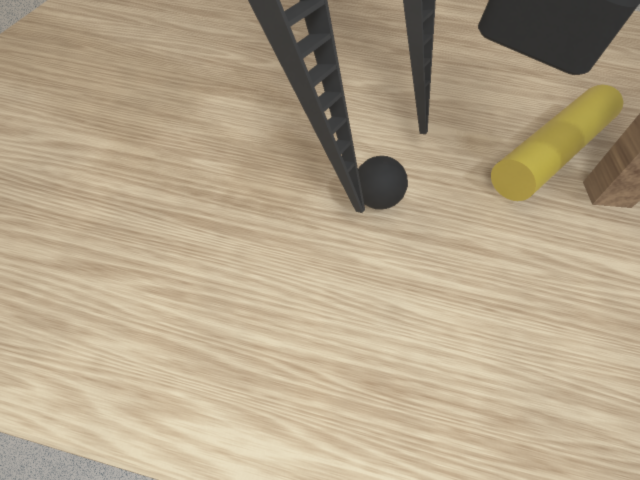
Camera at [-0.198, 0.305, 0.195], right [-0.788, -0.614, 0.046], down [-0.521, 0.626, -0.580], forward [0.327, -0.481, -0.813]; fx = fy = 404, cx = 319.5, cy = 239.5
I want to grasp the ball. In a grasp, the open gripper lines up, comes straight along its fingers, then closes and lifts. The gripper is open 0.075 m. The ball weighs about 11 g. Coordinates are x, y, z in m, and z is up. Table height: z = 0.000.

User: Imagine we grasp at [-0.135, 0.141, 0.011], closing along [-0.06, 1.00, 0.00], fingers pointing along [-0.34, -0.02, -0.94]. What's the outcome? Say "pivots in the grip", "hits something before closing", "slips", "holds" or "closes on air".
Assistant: holds
